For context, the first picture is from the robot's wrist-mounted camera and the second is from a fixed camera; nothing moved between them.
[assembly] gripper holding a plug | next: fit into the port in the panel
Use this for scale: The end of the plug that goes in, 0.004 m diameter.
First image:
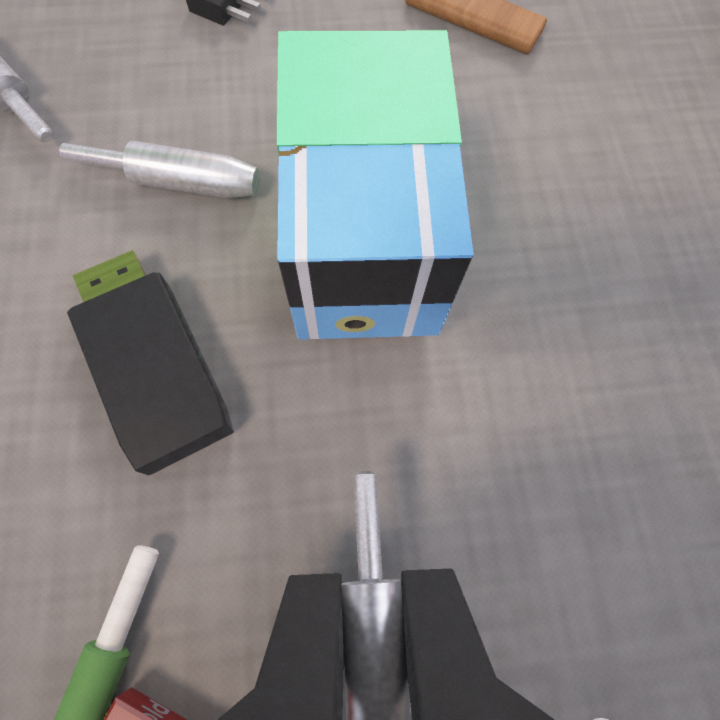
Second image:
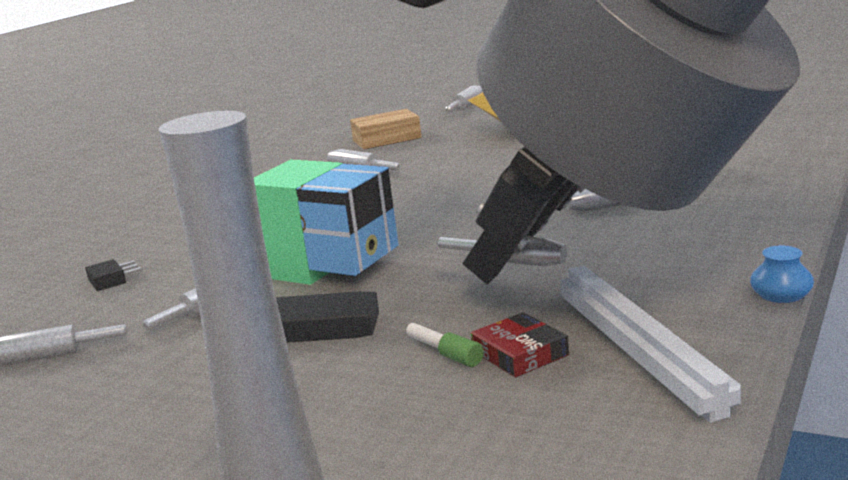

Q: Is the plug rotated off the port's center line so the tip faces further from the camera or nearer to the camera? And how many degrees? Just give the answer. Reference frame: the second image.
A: 1° nearer

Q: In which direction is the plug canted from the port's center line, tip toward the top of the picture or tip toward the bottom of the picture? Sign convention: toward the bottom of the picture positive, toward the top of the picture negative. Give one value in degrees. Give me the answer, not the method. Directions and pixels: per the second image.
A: 1

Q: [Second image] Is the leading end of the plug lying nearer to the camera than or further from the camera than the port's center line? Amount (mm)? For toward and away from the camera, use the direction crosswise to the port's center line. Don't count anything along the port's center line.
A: 1.1 mm nearer

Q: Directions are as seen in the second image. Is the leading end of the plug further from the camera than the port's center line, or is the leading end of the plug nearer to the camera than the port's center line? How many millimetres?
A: 1.1 mm nearer
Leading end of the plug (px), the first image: x=364, y=472
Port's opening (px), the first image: x=355, y=324
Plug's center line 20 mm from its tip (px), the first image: x=371, y=595
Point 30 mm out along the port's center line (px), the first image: x=361, y=474
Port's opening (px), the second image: x=371, y=244
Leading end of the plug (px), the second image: x=439, y=242
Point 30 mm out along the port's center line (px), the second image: x=439, y=252
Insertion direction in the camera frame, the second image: [-0.86, -0.09, 0.51]
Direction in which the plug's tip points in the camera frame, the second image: [-0.86, -0.08, 0.50]
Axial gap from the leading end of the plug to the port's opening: 30.1 mm
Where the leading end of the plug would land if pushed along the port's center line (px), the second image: x=370, y=235
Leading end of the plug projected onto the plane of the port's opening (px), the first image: x=357, y=316

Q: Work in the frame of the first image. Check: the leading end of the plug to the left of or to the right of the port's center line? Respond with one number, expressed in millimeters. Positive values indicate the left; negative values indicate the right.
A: -0.6

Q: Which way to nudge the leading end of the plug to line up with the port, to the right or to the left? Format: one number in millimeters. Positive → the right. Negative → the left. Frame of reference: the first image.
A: -0.6
